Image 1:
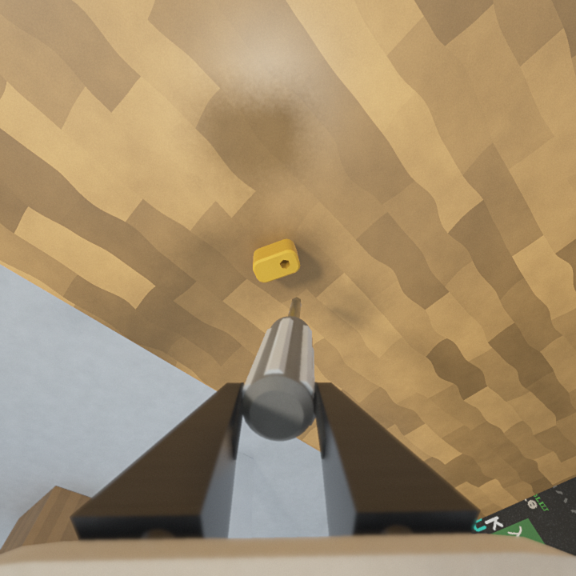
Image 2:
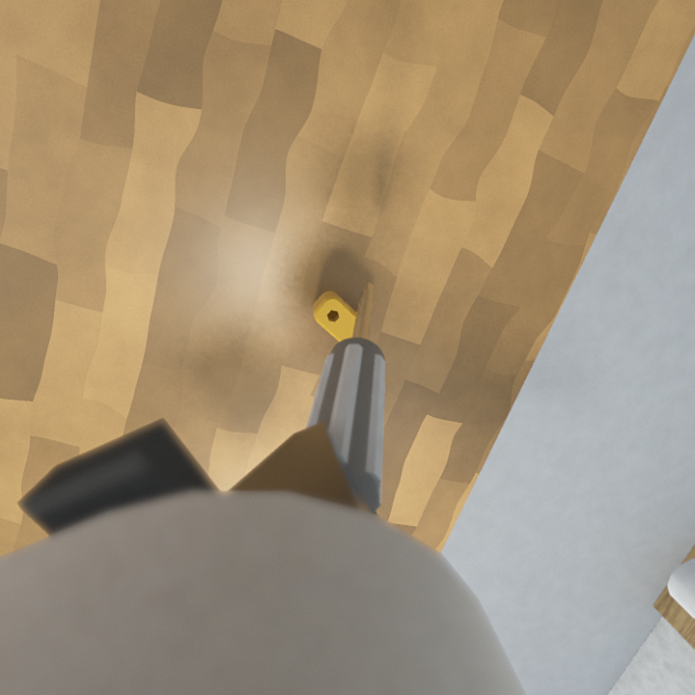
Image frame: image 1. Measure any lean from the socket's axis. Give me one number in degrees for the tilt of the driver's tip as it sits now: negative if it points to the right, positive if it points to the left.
-5°
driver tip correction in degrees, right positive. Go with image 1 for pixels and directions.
-5
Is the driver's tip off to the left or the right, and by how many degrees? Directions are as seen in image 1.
The right, 5°
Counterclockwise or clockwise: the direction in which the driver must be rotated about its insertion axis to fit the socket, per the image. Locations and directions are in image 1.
counterclockwise
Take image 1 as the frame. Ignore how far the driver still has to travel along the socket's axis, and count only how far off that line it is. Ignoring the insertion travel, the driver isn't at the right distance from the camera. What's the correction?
Bring it closer to the camera.
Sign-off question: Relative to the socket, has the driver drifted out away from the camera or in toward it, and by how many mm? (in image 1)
Out away from the camera, 26 mm
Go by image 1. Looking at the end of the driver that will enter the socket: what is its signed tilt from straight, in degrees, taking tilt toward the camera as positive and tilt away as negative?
-20°
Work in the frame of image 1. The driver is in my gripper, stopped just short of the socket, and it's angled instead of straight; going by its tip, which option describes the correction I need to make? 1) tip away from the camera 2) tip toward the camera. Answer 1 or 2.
2
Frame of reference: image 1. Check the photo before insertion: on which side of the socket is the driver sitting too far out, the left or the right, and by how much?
The right, 4 mm
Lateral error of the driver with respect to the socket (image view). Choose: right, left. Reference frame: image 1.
Right
